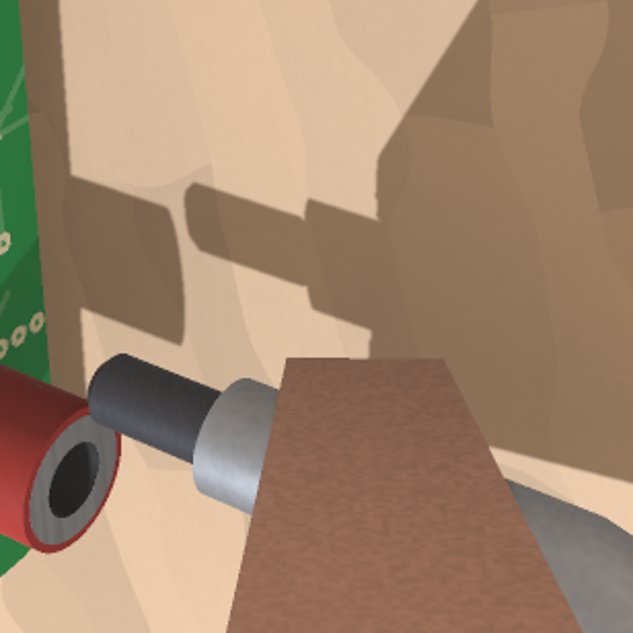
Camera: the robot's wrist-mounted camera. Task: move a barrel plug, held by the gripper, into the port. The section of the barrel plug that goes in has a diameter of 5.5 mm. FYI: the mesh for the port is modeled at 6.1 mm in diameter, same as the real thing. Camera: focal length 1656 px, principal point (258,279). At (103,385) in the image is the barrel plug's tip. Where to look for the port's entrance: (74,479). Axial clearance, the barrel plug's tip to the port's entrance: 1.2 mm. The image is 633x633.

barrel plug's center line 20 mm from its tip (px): (339,482)
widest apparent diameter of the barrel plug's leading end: 53 px
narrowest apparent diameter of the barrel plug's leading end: 27 px
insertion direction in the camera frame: [-0.84, -0.30, 0.46]
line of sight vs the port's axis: 59°
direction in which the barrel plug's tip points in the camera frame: [-0.84, -0.30, 0.46]
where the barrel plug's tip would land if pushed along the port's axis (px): (91,380)
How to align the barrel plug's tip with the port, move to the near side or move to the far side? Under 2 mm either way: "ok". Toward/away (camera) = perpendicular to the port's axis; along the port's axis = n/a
far side
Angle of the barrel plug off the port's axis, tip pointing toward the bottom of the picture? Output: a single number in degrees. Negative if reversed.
0
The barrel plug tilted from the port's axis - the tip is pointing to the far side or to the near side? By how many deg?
0°
